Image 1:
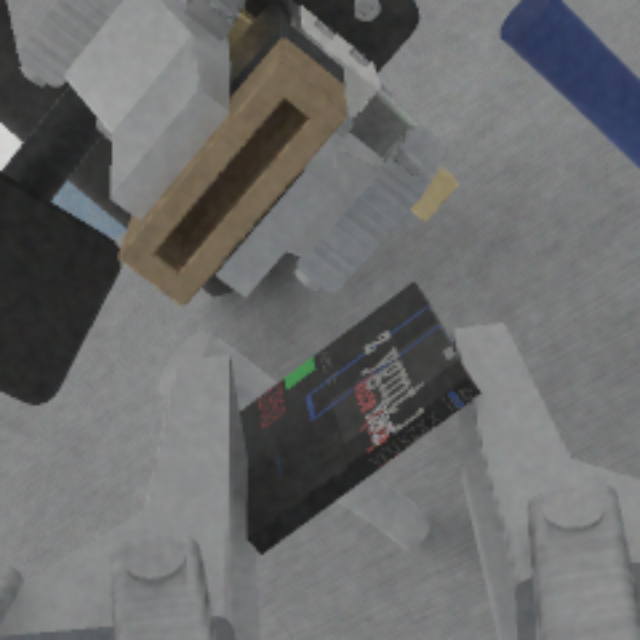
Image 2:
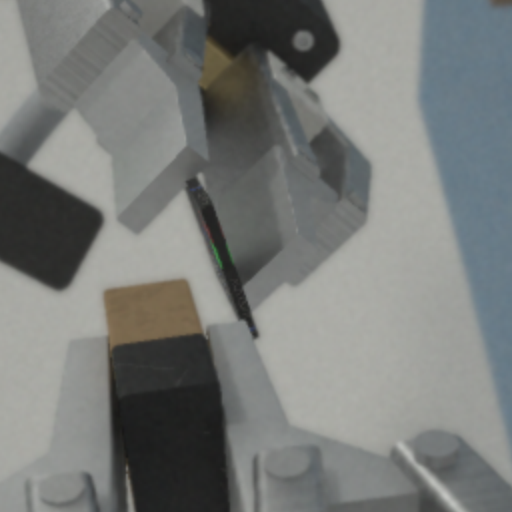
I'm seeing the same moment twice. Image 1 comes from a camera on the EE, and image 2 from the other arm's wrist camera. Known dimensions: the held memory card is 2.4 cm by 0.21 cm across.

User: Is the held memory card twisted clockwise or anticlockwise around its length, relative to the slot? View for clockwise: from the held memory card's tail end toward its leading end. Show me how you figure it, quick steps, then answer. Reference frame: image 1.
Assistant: Across its leading end, its midline runs from (240, 421) to (419, 287)
Matched to the slot, that would run from (259, 439) to (401, 269)
So it's rolled about 14° clockwise
Final answer: clockwise

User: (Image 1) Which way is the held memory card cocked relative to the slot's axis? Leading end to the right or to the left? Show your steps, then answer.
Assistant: Leading end at (329, 355)
30 mm back along its center line: (360, 459)
If it were straight, that would be at (334, 494)
The difference has a component of 23.8 px to the right
At about 11.38 px/mm, that's 23.8 / 11.38 = 2.1 mm
Its tail end leans asin(2.1 / 30) = 4° that way, so its leading end points to the left
Final answer: left

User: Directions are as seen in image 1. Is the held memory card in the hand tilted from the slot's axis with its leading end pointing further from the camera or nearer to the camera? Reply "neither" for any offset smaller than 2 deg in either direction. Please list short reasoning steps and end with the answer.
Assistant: If it were straight, the held memory card would be seen about 24° from end-on
It's seen about 18° from end-on
Its tail end leans 24 - 18 = 6° nearer to the camera, so its leading end points further from the camera
Final answer: further

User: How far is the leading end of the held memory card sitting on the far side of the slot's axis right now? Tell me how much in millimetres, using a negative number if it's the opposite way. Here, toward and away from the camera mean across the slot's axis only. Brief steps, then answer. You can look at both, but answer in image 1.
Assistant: Image 1: leading end at (329, 355), slot at (230, 187)
Image 2: leading end at (231, 274), slot at (157, 391)
Let g be the gap along the axis, d the offset away from image 1's camera, and s the offset to the right in image 1
s ≈ 12.5 mm
In image 1 it looks 15.7 mm out along the axis: 0.31 g + 0.95 d - 0.11 s = 15.7
In image 2 it looks 15.1 mm out along the axis: 0.56 g + 0.63 d - 0.54 s = 15.1
Solving: g = 29.7 mm, d = 8.3 mm
Final answer: 8.3

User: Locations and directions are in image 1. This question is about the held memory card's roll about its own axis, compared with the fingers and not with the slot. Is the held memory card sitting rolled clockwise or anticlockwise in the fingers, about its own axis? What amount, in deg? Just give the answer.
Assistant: anticlockwise, 30 deg
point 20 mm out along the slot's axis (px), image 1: (220, 243)
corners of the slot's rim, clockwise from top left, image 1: (284, 98), (309, 119), (178, 273), (153, 254)
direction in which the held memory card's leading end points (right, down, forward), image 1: [-0.19, -0.24, 0.95]
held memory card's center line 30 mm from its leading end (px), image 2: (201, 218)
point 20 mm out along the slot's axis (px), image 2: (140, 315)
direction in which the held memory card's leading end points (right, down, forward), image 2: [0.22, 0.36, -0.91]
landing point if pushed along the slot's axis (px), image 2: (269, 376)
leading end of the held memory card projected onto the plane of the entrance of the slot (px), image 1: (326, 259)

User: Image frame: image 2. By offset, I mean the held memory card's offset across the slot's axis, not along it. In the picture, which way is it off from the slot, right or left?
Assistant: right

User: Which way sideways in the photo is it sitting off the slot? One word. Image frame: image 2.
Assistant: right
